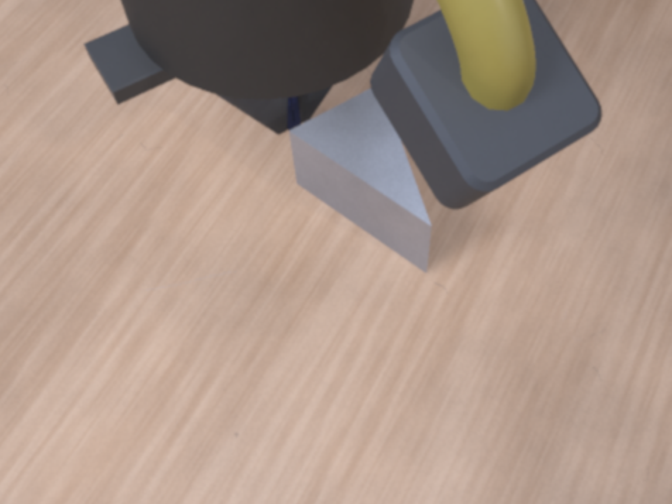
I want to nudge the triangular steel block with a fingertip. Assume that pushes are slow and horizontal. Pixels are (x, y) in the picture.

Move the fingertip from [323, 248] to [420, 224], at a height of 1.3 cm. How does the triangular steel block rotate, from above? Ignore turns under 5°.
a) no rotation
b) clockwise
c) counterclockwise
c
